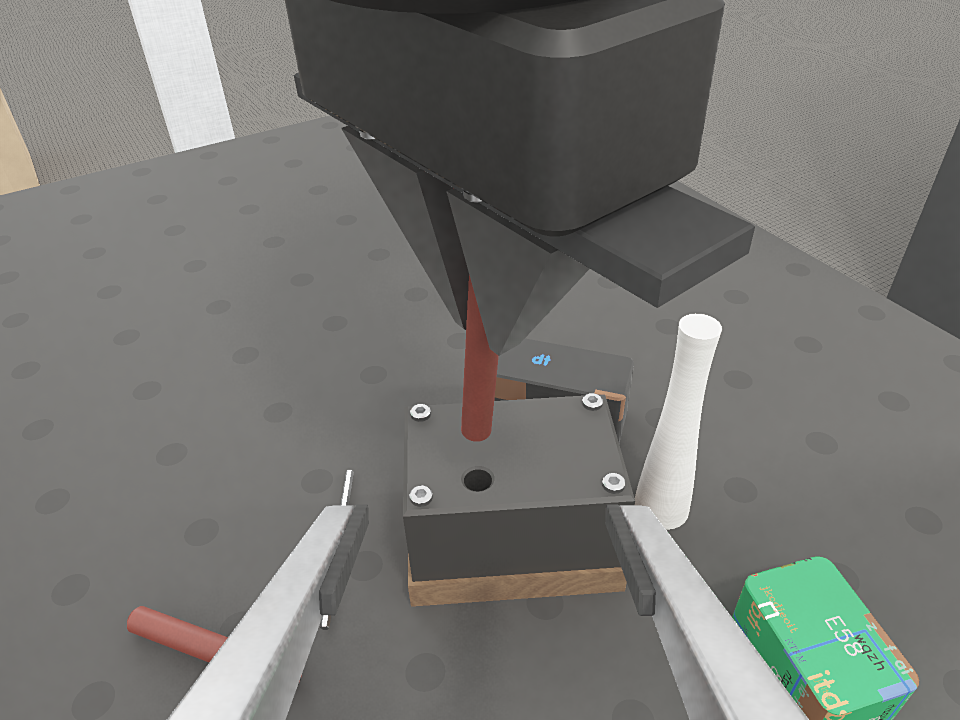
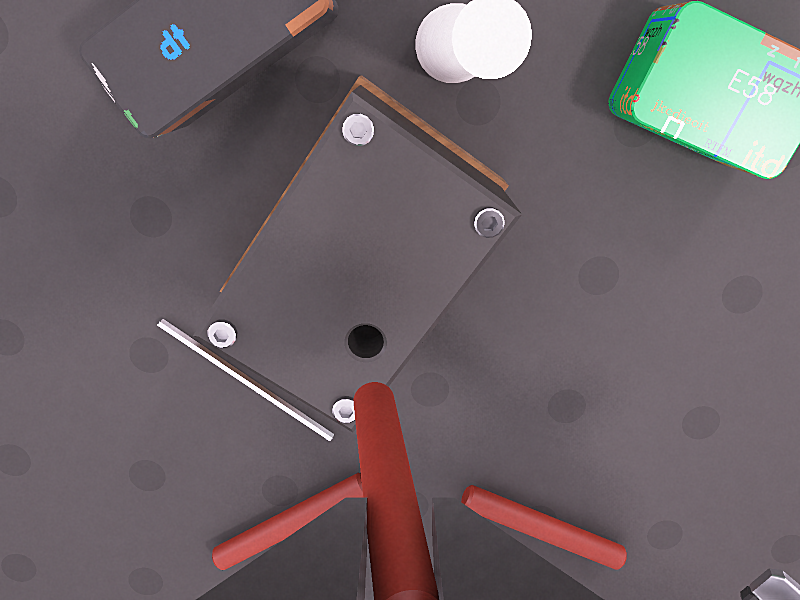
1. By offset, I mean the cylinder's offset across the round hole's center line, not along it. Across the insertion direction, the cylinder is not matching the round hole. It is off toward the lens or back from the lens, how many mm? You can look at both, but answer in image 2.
Back from the lens, 2 mm.
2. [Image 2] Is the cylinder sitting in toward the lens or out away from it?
out
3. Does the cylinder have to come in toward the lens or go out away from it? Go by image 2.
in
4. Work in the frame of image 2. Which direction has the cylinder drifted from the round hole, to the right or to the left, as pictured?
It has drifted to the right.
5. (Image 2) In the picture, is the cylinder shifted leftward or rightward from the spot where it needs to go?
It's shifted rightward.
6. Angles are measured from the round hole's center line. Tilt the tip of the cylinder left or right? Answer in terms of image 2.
Right
